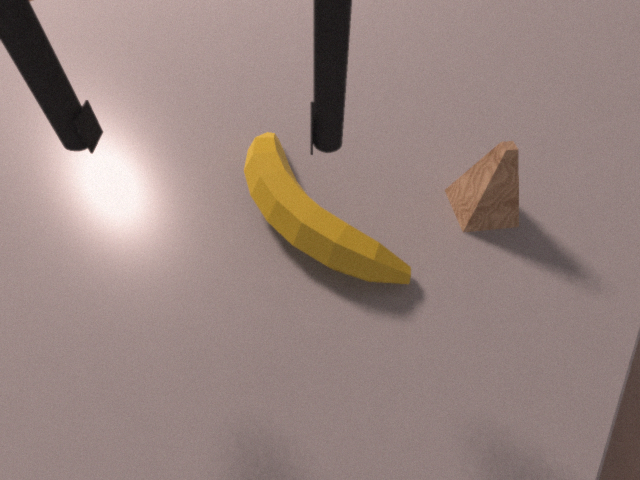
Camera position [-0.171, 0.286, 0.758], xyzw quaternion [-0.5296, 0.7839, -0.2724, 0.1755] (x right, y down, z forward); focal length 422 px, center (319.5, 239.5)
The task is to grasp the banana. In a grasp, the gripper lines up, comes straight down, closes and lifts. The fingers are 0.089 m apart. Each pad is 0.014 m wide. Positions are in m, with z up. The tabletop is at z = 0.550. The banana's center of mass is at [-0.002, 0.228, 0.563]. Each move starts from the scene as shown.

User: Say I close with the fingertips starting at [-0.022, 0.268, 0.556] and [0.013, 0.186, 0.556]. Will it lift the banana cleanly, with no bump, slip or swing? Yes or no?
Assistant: Yes

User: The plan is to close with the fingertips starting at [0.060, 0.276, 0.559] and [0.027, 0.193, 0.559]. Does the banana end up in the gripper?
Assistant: Yes
